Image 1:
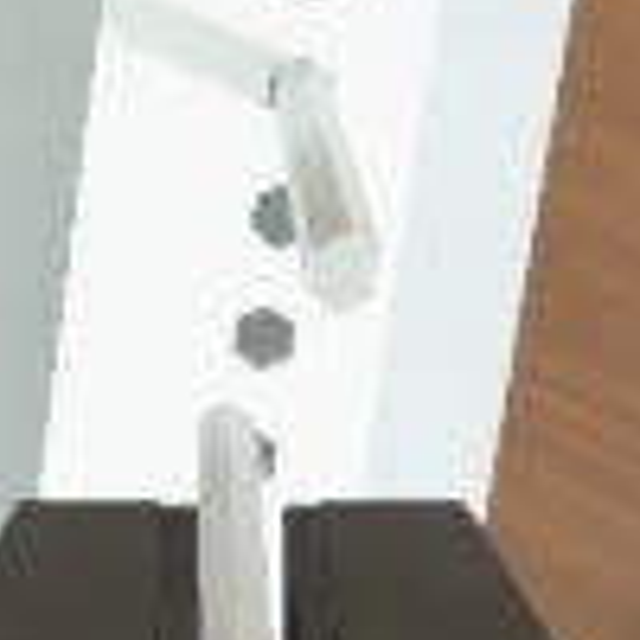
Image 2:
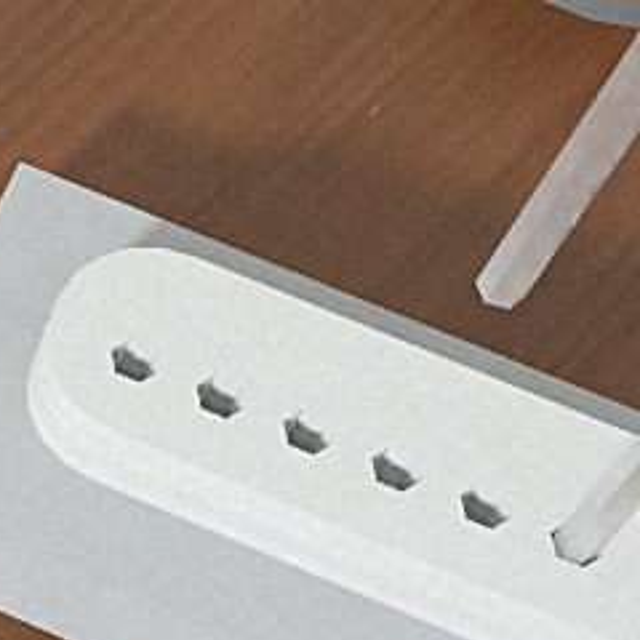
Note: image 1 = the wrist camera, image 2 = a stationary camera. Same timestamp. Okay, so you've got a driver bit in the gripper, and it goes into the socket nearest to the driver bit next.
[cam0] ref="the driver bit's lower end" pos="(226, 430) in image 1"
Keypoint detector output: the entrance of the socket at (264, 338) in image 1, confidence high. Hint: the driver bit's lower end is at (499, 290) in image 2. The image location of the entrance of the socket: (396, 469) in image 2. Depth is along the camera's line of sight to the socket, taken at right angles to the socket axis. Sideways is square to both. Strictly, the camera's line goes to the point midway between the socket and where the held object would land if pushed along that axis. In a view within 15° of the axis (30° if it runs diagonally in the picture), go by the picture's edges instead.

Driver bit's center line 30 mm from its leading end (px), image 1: (232, 577)
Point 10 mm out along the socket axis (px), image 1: (267, 372)
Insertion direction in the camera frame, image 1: [0.00, -0.28, 0.96]
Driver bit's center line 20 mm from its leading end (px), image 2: (607, 130)
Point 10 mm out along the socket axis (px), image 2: (438, 408)
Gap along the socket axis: 23.2 mm
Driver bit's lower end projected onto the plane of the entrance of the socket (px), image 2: (396, 442)
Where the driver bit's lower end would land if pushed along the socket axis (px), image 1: (222, 345)
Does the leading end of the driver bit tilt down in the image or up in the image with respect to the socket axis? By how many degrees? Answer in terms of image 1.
0°
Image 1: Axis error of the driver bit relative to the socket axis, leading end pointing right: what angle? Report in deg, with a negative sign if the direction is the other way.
0
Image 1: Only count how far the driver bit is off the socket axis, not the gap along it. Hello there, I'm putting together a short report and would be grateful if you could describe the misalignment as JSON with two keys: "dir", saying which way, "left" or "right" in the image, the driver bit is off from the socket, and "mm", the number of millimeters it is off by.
{"dir": "left", "mm": 2.7}
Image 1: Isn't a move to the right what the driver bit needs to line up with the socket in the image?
Yes
